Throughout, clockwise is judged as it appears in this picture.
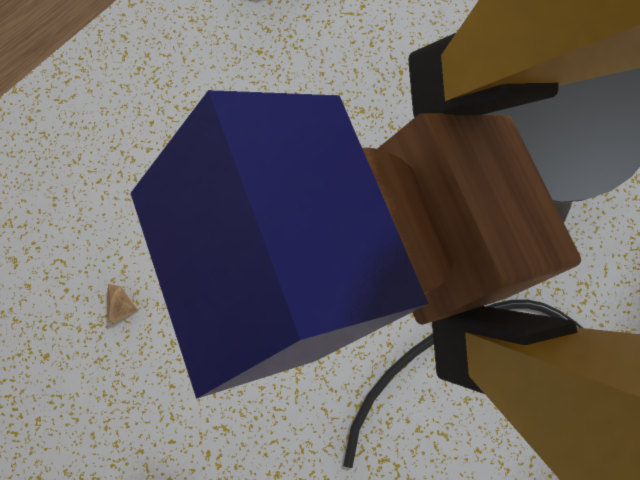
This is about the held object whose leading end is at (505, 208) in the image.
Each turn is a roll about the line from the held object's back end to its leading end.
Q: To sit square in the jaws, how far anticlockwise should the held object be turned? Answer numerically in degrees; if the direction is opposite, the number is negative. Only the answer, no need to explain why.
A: -24
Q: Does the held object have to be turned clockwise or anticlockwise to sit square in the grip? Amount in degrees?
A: clockwise, 24 degrees
